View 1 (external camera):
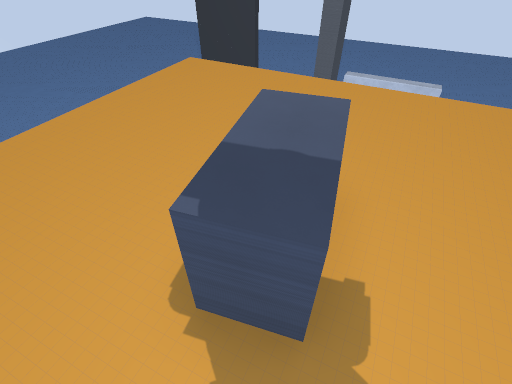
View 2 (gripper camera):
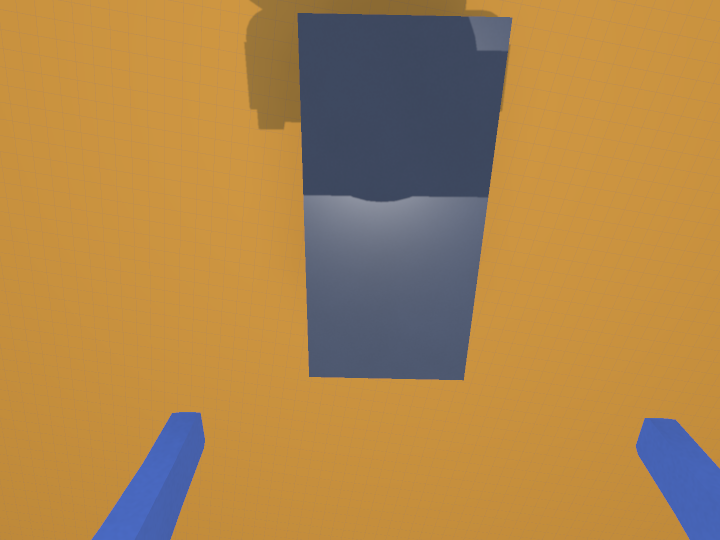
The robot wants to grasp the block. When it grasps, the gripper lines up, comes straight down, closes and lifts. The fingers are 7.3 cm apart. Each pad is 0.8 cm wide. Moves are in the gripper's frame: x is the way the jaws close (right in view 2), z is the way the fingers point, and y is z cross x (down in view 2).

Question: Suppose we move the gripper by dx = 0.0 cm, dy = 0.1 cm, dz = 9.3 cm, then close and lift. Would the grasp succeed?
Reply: No

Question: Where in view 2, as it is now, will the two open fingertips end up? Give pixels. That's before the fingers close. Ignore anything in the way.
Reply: (286, 234) and (500, 236)

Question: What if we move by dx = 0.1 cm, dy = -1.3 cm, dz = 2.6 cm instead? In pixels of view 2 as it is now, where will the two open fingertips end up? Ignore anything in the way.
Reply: (237, 286) and (596, 290)

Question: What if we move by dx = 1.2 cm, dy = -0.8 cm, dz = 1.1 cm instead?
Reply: (282, 348) and (689, 353)

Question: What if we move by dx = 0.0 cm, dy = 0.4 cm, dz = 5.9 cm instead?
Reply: (268, 287) and (529, 290)

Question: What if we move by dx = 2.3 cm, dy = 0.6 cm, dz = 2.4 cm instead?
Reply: (347, 371) and (684, 375)

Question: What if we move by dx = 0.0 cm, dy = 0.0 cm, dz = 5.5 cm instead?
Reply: (264, 279) and (535, 282)
